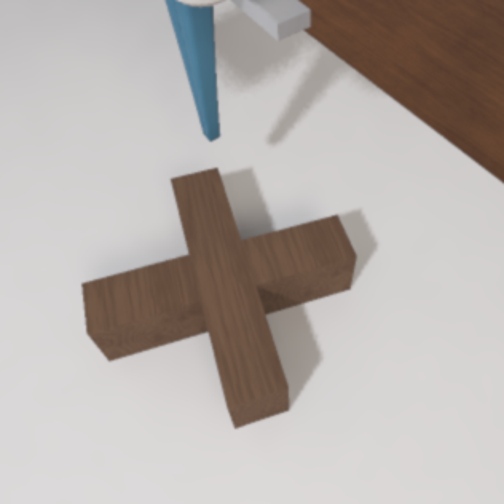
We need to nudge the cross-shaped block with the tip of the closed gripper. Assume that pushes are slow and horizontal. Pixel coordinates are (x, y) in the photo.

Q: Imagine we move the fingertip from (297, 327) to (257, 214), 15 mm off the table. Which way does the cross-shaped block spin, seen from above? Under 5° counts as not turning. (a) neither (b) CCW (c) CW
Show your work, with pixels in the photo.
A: In the photo, it goes mostly up.
The center of mass is at (225, 286).
The push's line passes right of the center of mass.
Pushing up, right of the center of mass, turns it counterclockwise.
Answer: b
